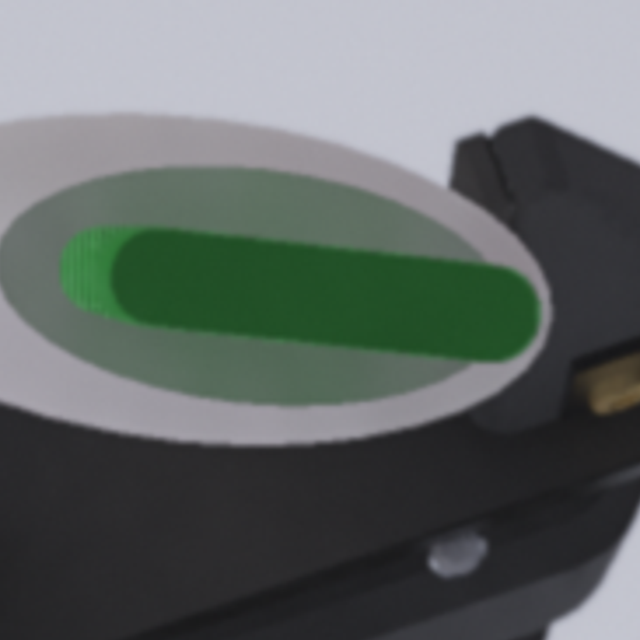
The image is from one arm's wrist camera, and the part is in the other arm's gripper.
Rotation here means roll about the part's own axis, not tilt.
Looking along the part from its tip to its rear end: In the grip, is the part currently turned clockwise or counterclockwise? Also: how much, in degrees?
25 degrees clockwise
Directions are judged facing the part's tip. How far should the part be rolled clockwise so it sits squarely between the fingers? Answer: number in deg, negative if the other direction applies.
-25
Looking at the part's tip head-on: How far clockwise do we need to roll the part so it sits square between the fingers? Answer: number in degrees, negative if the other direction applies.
-25
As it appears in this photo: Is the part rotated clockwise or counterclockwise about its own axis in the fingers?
Clockwise
